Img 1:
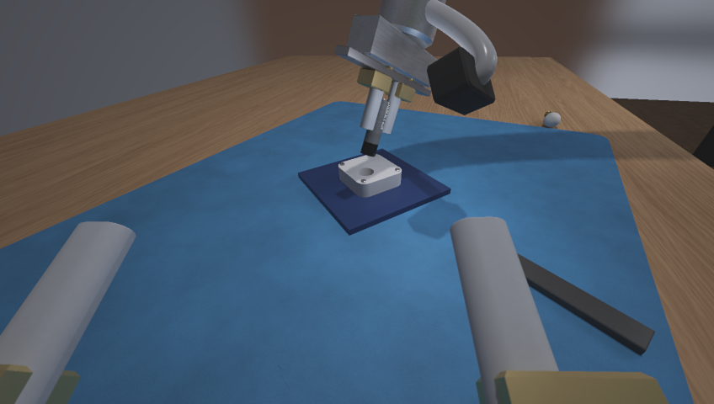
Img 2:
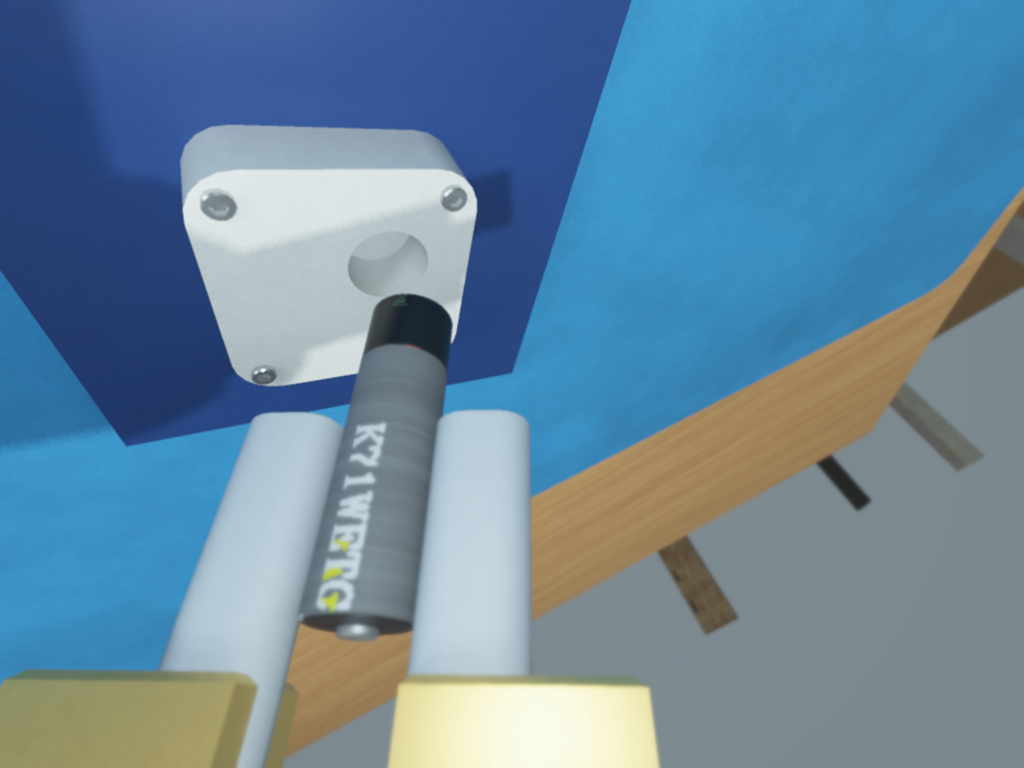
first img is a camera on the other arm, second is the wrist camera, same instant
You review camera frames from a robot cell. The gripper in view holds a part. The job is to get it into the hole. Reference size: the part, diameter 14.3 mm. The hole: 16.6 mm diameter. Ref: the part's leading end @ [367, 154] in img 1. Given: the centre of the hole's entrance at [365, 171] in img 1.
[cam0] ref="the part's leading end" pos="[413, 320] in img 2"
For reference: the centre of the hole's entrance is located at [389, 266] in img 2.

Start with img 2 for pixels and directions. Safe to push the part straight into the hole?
Not yet. Swing the part's rear end 23° right and 3° away from the camera, pivoting on its tip. Shift the part 2.9 mm away from the camera. Then push it straight in.

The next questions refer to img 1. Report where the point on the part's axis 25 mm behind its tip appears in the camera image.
[375, 128]

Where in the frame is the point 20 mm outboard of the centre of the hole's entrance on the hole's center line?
[365, 153]

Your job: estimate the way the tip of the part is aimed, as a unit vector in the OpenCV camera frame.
[-0.26, 0.91, 0.31]

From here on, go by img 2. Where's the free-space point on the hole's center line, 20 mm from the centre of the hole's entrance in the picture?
[416, 333]

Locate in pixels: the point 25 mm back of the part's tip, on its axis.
[391, 443]

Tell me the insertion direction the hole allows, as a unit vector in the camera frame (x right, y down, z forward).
[-0.39, -0.75, 0.53]

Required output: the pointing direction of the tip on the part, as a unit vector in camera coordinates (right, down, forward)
[0.01, -0.81, 0.58]

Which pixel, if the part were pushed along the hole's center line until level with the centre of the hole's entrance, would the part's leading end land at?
[386, 254]

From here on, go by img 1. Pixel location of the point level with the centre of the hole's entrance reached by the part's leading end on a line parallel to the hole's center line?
[367, 172]
